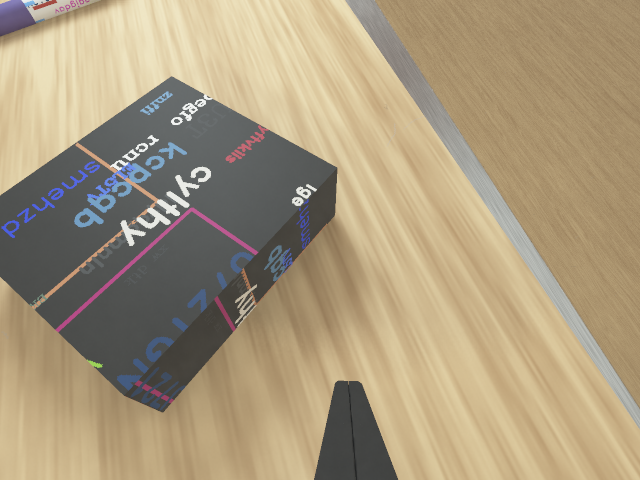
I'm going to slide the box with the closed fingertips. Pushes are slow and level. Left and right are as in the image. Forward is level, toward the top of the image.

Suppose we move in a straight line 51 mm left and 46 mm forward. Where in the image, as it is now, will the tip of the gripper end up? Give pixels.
(209, 260)

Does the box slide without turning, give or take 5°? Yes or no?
Yes
